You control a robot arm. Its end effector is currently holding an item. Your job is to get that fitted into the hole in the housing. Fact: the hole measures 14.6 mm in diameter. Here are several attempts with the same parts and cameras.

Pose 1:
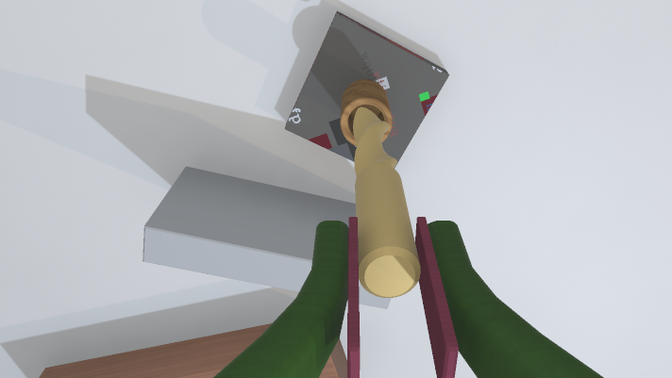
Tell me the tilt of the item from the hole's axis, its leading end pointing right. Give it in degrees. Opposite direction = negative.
-0.5
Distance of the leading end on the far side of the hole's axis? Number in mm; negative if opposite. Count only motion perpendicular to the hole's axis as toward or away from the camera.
-5.7
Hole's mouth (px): (366, 123)

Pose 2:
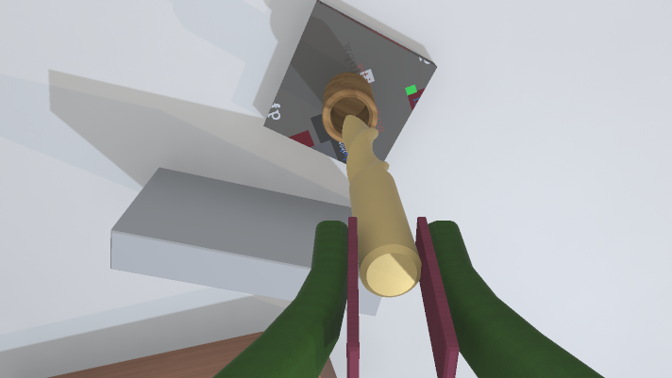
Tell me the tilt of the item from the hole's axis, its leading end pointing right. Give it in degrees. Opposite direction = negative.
-1.8
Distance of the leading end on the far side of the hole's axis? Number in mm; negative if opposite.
3.4
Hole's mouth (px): (349, 117)

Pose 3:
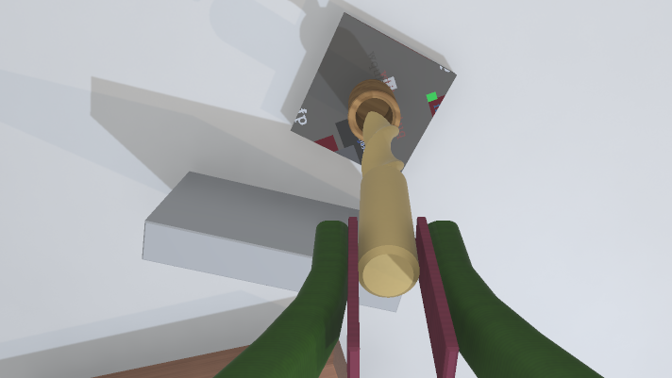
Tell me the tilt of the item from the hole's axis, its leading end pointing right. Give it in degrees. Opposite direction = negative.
1.8
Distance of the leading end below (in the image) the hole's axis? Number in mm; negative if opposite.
-0.1
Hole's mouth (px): (374, 117)

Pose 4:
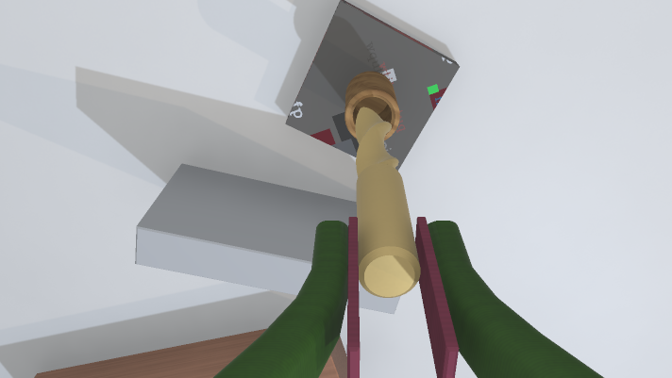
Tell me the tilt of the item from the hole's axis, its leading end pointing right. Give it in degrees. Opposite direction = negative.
0.0
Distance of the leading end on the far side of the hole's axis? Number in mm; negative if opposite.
0.0
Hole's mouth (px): (372, 117)
